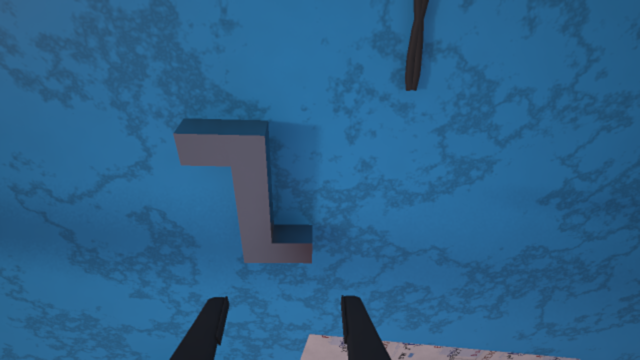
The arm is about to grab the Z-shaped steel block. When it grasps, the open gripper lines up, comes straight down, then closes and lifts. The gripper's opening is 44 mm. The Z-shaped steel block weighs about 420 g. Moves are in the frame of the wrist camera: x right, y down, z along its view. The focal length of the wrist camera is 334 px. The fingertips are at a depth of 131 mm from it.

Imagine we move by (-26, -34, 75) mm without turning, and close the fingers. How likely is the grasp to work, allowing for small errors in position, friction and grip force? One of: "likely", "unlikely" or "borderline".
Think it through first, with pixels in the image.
Open fingertips: (220, 201) and (292, 201)
Their height above the table: 11 mm
Way in: clear.
The fingers overlap it by 7 mm from their tips.
Width at the pads: 19 mm
Once gripped, the pads press on it head-on.
Weight: about 420 g
Center of mass: (255, 198), 0 mm horizontally from the middle of where it's gripped
The pads can hold that.
Answer: likely

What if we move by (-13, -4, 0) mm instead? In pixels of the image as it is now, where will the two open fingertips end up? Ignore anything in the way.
(194, 291) and (307, 290)
